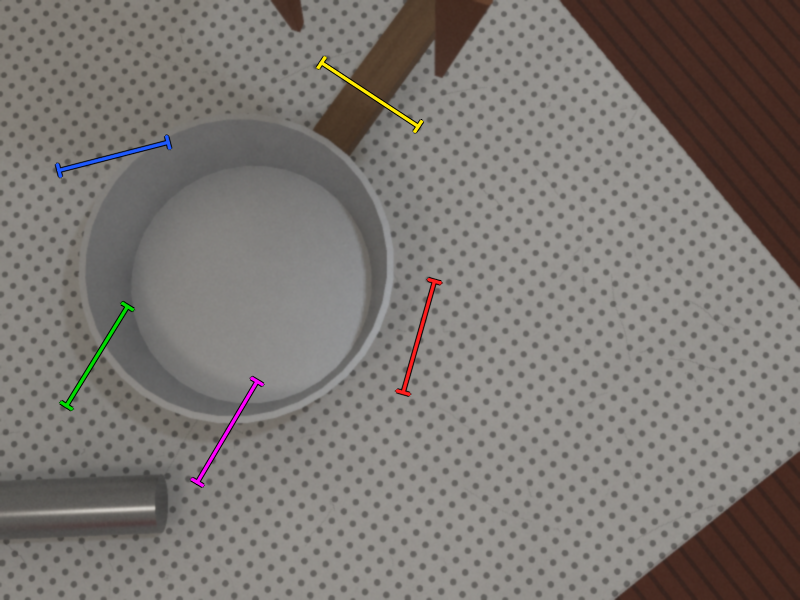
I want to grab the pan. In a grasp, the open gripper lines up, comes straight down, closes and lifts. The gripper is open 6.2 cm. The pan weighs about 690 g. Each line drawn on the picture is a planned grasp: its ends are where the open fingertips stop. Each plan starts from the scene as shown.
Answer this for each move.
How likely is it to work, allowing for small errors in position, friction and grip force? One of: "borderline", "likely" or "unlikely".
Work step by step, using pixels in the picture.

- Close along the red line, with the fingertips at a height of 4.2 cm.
Open fingertips: [403, 392] and [434, 281]
Way in: clear.
Between the pads: nothing. They close 1.6 cm to the side of it.
Answer: unlikely

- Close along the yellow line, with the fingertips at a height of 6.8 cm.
Open fingertips: [321, 62] and [418, 126]
Way in: clear.
Between the pads: nothing. They close 1.3 cm short of it.
Answer: unlikely
